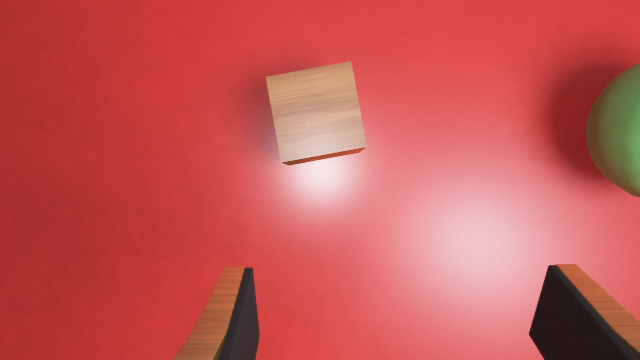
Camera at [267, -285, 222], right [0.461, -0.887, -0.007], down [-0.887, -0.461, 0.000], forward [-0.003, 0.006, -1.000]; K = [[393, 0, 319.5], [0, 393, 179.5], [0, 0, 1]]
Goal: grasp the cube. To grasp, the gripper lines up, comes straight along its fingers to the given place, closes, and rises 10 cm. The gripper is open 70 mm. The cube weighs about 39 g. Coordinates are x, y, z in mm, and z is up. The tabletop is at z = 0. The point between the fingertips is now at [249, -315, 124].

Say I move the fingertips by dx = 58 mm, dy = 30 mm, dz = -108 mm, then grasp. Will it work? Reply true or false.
false

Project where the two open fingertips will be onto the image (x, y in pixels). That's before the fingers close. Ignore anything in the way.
[291, 113] and [425, 111]

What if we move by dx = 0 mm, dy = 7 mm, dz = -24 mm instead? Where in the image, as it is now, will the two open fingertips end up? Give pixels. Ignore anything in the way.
[249, 268] and [475, 266]

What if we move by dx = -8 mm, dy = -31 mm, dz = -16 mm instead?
[347, 359] and [588, 358]
